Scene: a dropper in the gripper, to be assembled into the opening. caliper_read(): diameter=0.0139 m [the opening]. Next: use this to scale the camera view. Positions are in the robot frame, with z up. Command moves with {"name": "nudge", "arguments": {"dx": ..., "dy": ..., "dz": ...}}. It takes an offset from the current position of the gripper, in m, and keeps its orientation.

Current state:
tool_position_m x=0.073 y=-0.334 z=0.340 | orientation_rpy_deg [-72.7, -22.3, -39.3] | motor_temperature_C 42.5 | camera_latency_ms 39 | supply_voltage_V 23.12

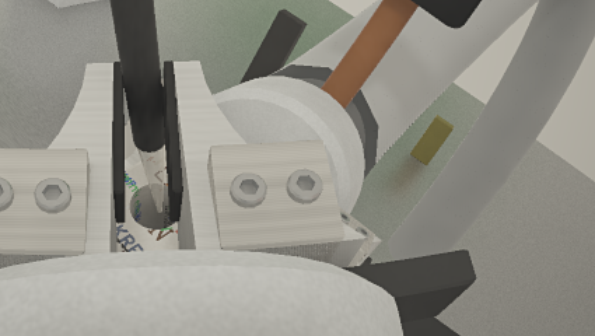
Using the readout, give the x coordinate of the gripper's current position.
0.073
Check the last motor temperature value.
42.5 C
